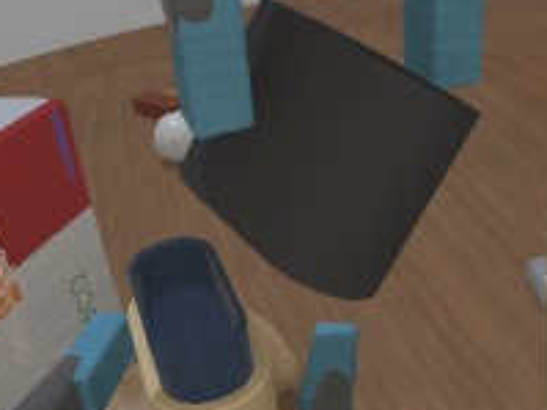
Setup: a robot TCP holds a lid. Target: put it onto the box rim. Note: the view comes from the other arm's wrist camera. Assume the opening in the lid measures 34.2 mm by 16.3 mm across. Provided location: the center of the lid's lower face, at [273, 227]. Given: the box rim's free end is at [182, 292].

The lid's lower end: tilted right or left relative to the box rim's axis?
left
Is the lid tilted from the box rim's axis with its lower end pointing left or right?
left
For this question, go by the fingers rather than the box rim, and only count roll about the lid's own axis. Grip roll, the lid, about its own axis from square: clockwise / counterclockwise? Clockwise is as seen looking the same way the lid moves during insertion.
counterclockwise
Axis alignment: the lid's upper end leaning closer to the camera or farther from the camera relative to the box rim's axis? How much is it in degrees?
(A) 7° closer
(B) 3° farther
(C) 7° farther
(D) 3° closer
C
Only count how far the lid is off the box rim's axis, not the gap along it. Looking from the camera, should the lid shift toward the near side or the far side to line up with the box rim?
Near side
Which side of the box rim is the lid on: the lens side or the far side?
the far side
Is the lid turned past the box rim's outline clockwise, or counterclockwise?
counterclockwise
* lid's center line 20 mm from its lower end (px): [334, 109]
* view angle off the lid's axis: 72°
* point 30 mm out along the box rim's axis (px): [143, 112]
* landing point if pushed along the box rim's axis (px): [278, 267]
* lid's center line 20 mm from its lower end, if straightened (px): [258, 104]
